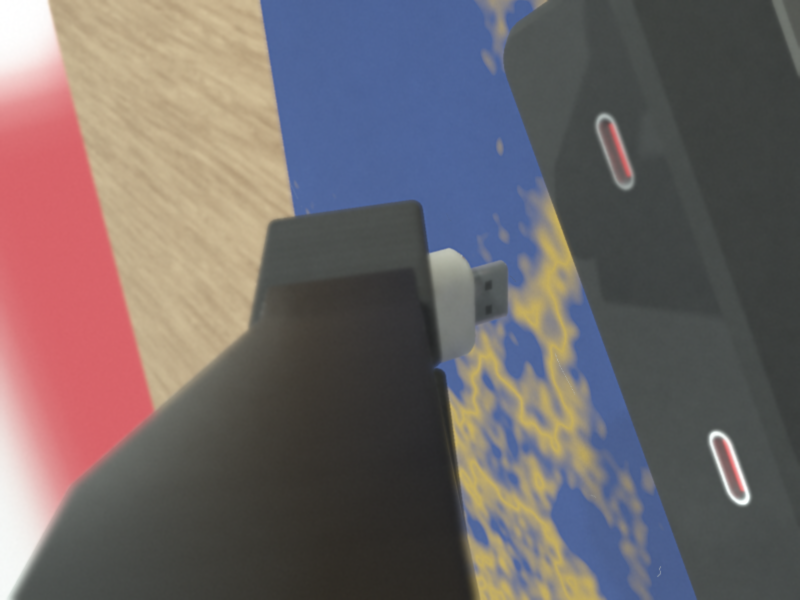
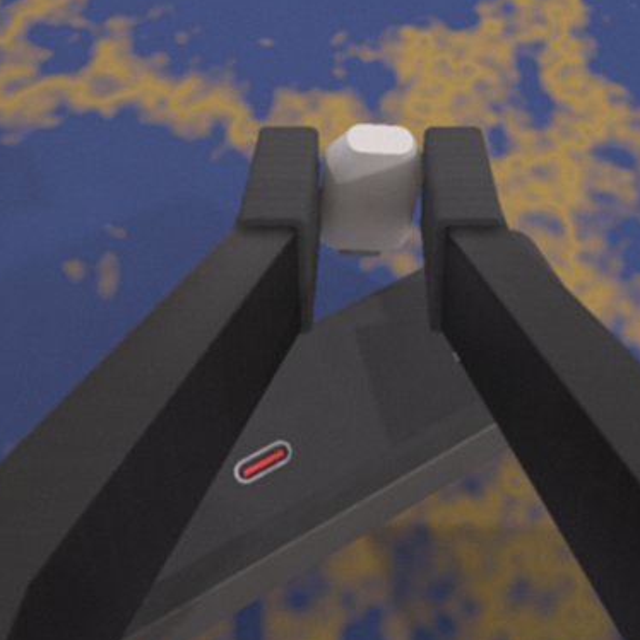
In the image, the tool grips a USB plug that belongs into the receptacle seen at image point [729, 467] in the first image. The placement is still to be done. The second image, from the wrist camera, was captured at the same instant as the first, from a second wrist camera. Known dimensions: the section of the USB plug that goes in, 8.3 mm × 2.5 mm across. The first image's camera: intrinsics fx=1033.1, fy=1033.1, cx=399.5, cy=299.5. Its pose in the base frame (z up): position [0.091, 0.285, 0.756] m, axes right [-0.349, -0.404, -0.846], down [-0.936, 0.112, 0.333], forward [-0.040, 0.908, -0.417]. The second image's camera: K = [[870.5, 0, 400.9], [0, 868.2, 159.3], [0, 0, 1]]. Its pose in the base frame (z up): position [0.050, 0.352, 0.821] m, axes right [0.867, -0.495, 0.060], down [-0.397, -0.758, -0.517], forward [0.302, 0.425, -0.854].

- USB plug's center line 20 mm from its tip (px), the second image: [370, 189]
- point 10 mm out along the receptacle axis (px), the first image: [668, 502]
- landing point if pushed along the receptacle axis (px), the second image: [357, 269]
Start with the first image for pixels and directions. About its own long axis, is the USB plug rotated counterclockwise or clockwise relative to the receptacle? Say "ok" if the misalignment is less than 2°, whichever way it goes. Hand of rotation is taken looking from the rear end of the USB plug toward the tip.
clockwise
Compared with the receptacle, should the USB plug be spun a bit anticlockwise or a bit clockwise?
anticlockwise
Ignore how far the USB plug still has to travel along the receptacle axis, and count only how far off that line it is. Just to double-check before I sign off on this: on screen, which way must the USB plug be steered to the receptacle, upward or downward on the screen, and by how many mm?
Downward, 32.8 mm
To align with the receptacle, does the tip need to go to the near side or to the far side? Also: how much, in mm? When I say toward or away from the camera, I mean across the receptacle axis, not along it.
15.8 mm to the near side
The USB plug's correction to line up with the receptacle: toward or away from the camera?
Toward
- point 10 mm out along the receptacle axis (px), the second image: [258, 447]
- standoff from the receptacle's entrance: 7.8 mm
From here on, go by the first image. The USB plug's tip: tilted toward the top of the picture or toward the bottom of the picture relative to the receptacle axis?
down
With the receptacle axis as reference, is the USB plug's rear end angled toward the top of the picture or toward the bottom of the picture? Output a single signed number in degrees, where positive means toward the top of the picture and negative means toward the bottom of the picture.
5
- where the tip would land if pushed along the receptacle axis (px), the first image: [549, 269]
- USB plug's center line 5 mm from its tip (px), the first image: [472, 297]
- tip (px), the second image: [358, 250]
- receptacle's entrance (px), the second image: [263, 461]
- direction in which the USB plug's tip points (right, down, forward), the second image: [-0.13, 0.55, 0.82]
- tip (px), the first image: [504, 288]
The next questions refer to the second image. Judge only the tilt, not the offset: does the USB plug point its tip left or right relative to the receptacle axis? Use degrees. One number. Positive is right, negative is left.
-5
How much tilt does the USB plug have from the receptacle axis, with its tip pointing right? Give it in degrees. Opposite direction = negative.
-5
